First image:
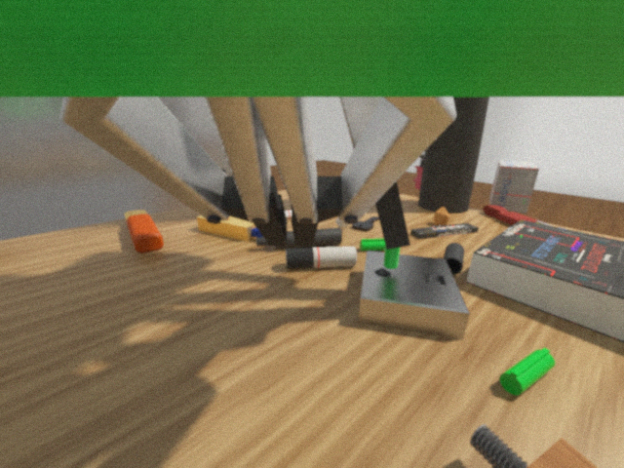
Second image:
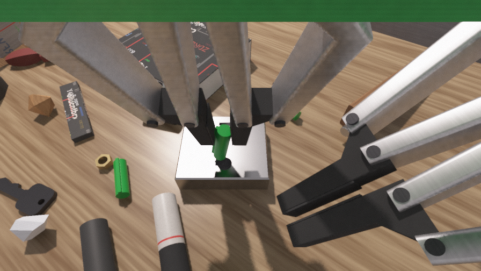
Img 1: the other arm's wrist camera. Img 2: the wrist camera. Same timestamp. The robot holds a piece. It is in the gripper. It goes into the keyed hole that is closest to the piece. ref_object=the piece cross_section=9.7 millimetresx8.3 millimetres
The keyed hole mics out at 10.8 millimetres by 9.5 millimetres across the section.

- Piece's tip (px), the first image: (390, 264)
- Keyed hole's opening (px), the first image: (382, 273)
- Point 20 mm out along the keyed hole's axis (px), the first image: (386, 241)
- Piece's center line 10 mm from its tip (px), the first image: (392, 250)
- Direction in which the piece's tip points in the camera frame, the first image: [0.04, 0.86, 0.51]
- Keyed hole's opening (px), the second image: (224, 163)
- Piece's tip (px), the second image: (219, 154)
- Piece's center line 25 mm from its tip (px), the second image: (224, 131)
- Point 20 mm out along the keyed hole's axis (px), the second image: (222, 146)
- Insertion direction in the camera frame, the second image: [0.00, 0.59, 0.81]
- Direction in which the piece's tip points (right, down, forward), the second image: [-0.17, 0.57, 0.80]
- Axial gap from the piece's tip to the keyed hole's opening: 4.4 mm
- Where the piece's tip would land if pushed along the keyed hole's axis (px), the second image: (220, 158)
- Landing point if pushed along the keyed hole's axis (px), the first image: (389, 271)
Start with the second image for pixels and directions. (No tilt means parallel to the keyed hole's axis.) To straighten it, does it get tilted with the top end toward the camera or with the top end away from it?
Top away
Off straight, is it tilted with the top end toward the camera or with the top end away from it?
Top toward
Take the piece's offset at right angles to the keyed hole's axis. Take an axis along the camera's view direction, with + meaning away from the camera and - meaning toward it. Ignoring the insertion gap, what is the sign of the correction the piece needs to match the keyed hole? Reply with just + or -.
-
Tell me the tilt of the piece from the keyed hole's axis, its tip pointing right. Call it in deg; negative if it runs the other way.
-10
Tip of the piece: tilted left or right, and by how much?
Left by 10°
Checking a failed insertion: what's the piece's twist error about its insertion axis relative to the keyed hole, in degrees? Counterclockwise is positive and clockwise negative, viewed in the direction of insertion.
-21°
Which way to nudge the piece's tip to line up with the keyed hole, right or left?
Right
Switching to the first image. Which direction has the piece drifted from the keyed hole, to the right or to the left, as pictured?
It has drifted to the right.
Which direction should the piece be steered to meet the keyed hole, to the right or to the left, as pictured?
It should be steered to the left.
